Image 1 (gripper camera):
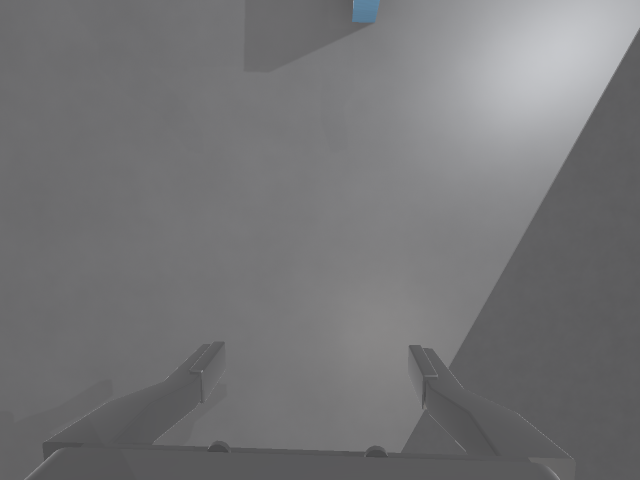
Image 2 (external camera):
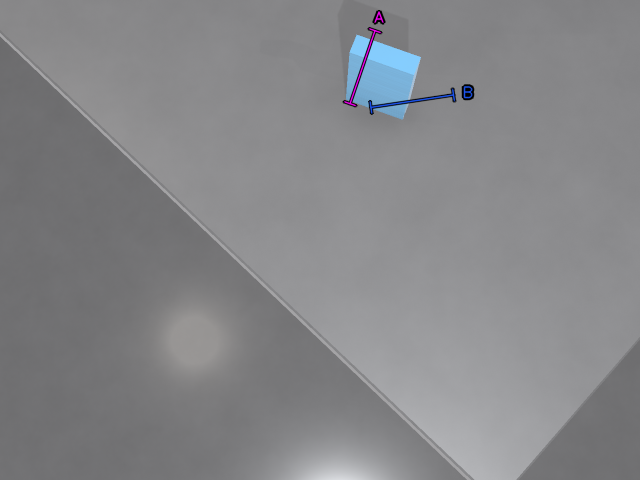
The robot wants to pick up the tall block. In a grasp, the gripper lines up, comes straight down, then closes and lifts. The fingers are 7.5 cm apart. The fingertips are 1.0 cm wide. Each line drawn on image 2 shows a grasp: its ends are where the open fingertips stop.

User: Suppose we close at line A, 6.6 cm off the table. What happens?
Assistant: It's held firmly, and lifts cleanly.
